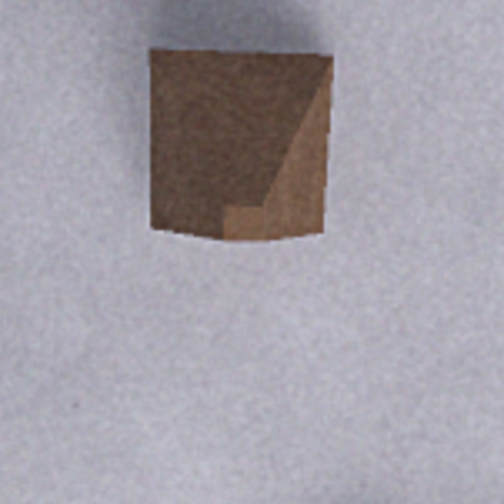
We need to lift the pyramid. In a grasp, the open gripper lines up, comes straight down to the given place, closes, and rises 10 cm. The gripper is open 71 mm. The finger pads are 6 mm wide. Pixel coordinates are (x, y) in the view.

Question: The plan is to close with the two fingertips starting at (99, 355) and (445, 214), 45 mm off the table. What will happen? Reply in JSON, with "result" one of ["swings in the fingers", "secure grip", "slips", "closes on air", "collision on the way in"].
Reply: {"result": "closes on air"}
